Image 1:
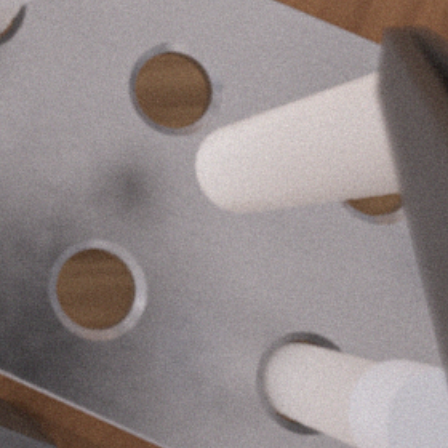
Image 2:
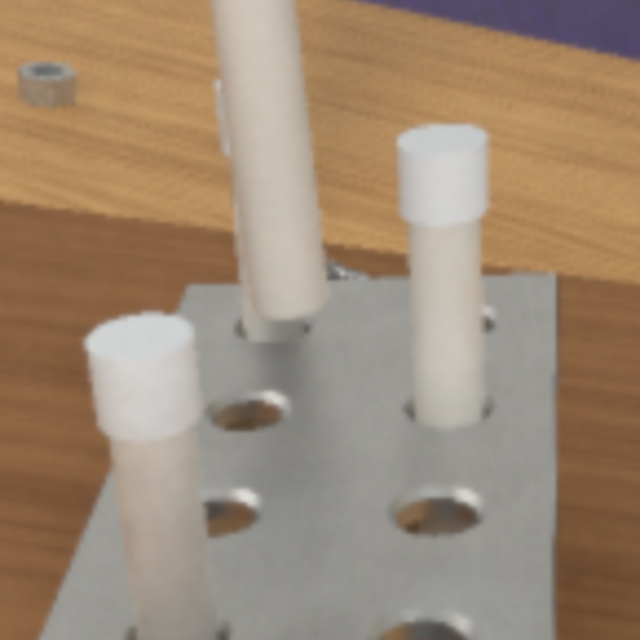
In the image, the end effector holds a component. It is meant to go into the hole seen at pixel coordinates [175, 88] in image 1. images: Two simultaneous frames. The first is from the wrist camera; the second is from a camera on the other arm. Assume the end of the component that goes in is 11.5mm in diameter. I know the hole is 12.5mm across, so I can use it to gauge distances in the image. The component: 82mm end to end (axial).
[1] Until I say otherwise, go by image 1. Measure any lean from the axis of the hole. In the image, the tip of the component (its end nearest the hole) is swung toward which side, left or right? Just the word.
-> left
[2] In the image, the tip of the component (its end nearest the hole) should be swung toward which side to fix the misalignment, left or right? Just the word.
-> right
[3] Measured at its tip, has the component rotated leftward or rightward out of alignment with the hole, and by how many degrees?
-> Leftward, 2°
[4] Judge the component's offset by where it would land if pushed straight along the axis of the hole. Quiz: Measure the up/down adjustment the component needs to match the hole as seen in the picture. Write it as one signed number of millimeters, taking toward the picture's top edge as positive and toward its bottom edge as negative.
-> +14.3 mm
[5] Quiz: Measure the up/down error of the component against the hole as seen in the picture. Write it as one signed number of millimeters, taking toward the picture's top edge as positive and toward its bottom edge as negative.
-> -14.3 mm
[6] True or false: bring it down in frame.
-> False
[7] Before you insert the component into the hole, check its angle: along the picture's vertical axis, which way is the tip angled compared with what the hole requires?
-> Down
